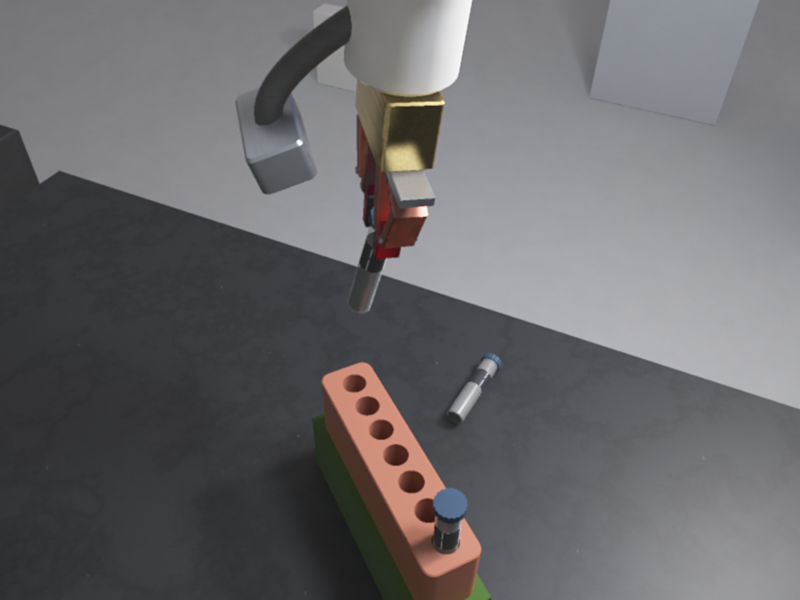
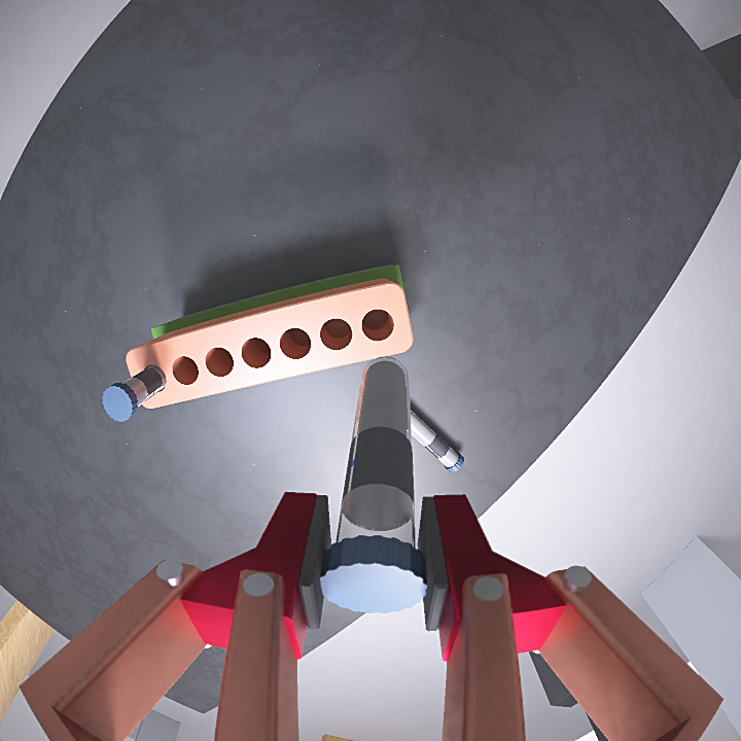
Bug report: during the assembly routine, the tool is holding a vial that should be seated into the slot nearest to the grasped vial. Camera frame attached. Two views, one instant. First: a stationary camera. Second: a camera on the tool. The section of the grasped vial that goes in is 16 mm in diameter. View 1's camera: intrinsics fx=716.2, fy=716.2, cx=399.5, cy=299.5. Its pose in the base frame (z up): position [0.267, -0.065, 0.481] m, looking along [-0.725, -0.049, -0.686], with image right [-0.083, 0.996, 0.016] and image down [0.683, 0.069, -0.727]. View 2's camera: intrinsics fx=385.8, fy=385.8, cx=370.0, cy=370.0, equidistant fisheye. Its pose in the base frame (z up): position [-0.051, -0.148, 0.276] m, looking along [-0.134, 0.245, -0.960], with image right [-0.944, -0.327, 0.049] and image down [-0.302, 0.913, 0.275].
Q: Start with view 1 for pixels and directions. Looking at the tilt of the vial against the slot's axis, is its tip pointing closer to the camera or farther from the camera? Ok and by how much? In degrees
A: 4° farther
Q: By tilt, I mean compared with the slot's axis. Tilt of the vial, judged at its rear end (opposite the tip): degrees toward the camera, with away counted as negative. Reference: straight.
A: 4°
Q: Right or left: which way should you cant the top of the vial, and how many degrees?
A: Left, 14 degrees
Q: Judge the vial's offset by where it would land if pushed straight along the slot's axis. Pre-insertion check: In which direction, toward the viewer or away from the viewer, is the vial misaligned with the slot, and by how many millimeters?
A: Toward the viewer, 2.2 mm
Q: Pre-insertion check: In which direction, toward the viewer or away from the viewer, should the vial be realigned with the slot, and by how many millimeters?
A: Away from the viewer, 2.2 mm
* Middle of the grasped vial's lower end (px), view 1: [358, 305]
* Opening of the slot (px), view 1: [354, 383]
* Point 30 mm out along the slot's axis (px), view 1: [353, 356]
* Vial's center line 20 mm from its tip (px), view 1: [364, 285]
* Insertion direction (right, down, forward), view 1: [-0.02, 0.73, 0.69]
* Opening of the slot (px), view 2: [377, 325]
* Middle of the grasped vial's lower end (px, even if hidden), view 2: [385, 376]
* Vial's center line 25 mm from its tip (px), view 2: [383, 418]
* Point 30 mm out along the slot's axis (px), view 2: [382, 335]
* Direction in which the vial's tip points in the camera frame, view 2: [0.06, -0.48, 0.88]
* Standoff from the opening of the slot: 82.5 mm
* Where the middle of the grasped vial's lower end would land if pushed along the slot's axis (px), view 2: [372, 332]
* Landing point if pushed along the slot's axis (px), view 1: [360, 385]
